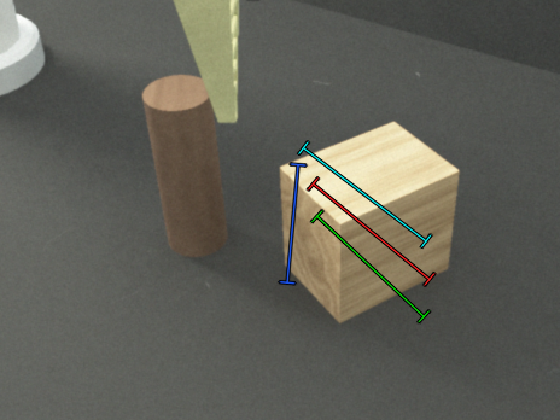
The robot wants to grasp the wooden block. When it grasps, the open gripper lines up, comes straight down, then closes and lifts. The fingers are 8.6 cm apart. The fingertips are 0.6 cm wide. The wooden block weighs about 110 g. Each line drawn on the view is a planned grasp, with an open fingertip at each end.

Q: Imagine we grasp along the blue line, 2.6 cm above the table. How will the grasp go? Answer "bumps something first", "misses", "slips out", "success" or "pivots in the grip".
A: slips out
